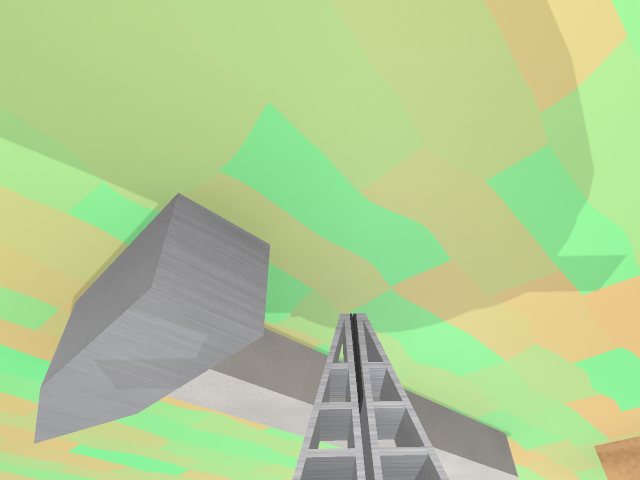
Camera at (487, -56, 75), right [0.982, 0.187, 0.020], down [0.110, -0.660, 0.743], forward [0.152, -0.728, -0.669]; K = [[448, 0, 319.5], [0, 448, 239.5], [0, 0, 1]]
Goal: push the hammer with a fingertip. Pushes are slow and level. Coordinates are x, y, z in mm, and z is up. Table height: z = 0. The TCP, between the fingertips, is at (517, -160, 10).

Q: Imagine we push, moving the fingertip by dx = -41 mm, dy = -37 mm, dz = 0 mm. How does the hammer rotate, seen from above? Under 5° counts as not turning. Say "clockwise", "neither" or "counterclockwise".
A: clockwise

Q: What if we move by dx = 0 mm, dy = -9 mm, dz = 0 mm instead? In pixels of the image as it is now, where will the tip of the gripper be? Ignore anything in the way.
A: (344, 341)

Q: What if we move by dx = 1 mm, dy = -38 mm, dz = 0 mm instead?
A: (328, 383)
